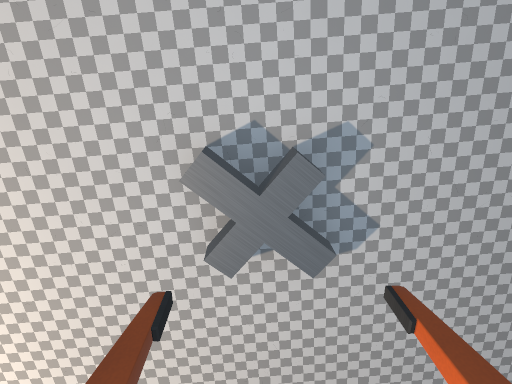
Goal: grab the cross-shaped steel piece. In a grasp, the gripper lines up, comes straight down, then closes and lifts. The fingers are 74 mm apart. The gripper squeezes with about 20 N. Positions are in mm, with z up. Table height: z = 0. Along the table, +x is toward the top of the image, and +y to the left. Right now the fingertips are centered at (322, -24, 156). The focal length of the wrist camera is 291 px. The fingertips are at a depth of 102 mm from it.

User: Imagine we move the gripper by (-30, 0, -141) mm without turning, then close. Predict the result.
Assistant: It's held firmly, and lifts cleanly.

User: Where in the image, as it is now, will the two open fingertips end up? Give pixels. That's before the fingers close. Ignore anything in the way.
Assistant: (216, 214) and (304, 213)

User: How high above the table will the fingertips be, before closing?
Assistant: 15 mm

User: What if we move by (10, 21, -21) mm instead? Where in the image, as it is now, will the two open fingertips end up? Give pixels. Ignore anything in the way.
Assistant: (130, 243) and (313, 239)

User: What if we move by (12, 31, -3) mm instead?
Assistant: (80, 264) and (297, 258)

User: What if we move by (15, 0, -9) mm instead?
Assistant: (175, 246) and (378, 241)

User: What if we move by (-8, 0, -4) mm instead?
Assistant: (177, 307) and (375, 302)

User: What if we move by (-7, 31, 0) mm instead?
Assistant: (86, 314) and (296, 308)

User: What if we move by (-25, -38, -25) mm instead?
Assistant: (274, 303) and (433, 299)

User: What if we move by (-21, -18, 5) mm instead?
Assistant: (226, 354) and (431, 347)
